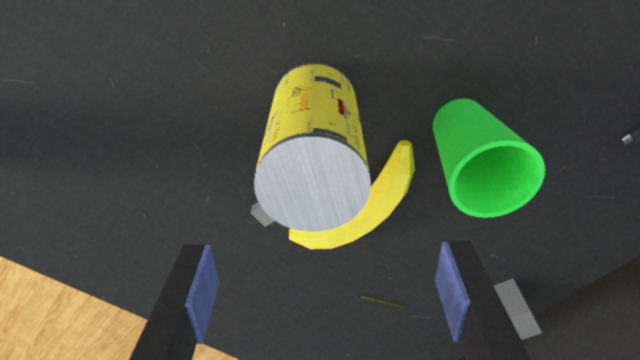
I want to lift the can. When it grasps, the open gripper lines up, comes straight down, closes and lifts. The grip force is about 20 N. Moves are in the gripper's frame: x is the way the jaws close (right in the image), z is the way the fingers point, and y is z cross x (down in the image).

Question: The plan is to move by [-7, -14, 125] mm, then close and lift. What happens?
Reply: The fingers miss it, and close on air.
